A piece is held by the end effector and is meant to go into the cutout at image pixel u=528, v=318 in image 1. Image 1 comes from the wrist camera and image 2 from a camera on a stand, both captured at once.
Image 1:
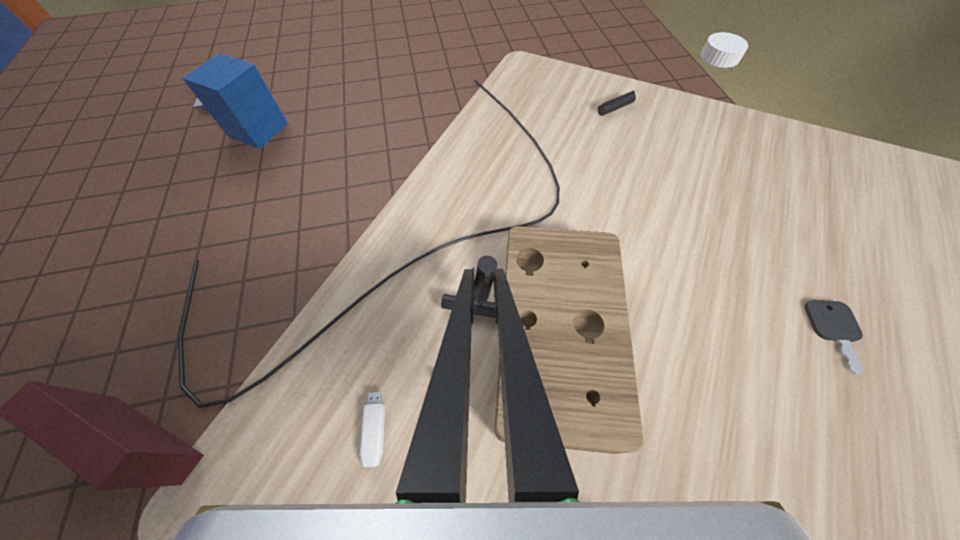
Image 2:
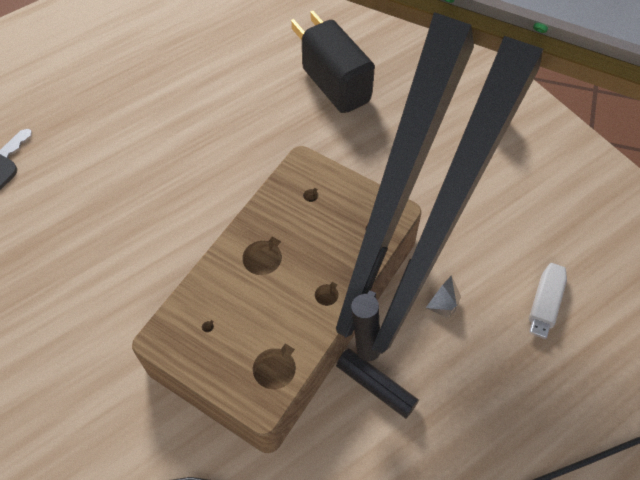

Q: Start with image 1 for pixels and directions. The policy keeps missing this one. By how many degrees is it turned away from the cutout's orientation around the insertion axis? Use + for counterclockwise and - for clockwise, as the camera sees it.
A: 6°
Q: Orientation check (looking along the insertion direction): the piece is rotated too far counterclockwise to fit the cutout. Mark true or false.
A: True
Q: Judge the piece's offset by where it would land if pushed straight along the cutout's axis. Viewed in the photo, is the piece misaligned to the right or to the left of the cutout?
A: Left
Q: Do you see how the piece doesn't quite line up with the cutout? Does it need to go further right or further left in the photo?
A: It needs to go further right.
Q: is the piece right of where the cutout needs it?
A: no
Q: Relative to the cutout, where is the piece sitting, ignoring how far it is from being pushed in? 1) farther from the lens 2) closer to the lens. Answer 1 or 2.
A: 1
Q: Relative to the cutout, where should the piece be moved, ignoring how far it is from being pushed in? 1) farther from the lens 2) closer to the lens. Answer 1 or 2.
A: 2
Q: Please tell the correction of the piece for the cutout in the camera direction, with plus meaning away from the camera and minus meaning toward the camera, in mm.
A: -11.0 mm
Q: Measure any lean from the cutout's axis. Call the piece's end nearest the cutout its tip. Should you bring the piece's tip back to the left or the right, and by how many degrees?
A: The right, 6°
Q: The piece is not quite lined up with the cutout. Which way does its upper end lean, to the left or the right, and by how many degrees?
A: To the right, 6°
